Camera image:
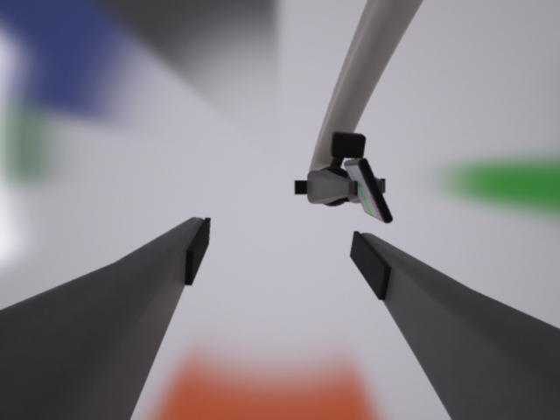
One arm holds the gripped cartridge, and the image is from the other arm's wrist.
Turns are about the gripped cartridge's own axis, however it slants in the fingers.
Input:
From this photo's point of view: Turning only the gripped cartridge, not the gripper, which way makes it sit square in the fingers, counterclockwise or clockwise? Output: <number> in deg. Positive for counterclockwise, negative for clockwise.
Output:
-24

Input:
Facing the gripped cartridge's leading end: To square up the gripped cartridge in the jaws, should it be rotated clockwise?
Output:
Yes
